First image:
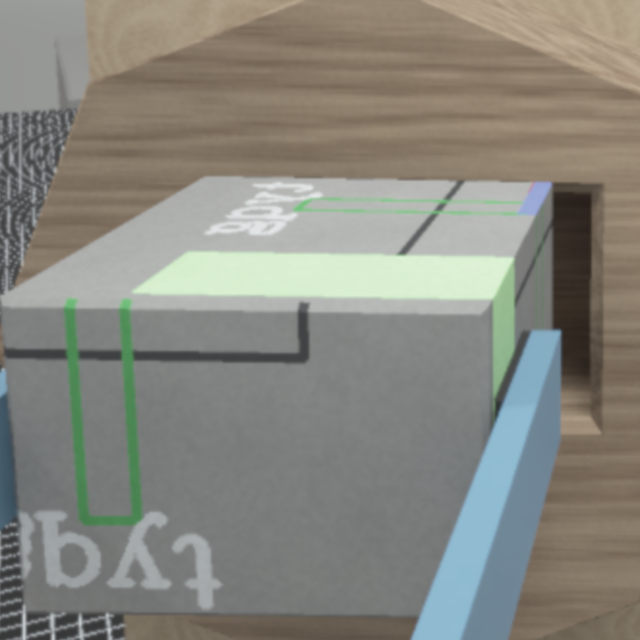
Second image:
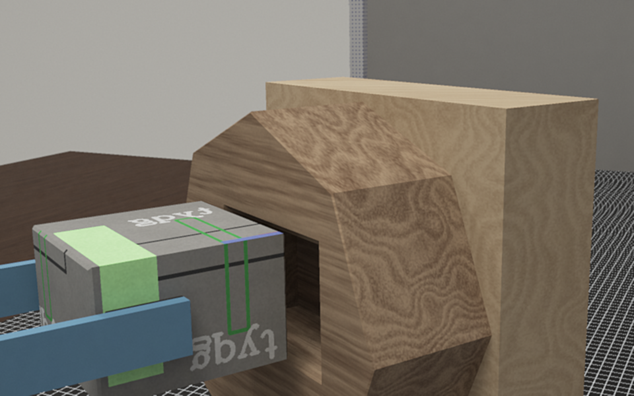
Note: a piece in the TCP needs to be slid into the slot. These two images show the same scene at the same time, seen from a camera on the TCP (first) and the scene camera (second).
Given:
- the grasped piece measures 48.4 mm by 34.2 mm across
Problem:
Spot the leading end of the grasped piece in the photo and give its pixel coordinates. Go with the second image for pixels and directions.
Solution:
[243, 274]
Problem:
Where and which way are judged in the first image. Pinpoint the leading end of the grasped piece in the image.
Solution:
[383, 294]
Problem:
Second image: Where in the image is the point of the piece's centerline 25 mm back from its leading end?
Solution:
[160, 290]
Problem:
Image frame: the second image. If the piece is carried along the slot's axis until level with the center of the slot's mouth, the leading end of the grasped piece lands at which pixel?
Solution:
[261, 270]
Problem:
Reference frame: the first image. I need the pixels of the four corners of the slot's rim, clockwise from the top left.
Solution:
[251, 189], [590, 196], [589, 422], [261, 417]
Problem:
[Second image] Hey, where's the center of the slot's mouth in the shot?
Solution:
[268, 287]
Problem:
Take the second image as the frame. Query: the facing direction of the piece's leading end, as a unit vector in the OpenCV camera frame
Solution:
[0.84, -0.13, 0.53]
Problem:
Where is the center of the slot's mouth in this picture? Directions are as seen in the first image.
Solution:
[423, 308]
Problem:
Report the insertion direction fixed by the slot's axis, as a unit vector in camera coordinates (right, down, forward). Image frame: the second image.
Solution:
[0.84, -0.13, 0.53]
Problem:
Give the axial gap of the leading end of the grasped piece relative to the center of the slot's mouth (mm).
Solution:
5.7
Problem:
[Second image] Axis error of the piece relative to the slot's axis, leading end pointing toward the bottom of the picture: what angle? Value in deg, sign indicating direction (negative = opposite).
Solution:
0
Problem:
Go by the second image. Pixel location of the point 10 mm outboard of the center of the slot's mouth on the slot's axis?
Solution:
[237, 294]
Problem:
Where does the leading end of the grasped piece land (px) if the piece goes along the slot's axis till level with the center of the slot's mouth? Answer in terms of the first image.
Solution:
[394, 281]
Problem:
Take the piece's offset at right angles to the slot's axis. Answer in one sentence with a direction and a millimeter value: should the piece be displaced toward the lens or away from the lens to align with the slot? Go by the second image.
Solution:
It should be displaced 2.6 mm toward the lens.
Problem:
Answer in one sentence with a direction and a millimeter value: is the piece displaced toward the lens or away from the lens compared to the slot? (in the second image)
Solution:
It is displaced 2.6 mm away from the lens.
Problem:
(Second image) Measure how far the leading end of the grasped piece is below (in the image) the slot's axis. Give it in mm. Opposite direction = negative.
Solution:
-5.3
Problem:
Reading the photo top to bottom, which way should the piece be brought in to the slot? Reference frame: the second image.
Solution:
Toward the bottom
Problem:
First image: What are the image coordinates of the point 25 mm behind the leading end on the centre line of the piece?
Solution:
[329, 363]
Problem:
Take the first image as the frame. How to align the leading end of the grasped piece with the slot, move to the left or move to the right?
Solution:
Right
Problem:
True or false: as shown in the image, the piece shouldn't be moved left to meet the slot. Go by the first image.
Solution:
True
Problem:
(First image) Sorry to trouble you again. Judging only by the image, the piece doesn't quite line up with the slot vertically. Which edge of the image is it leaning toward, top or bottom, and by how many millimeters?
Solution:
Top, 4.1 mm
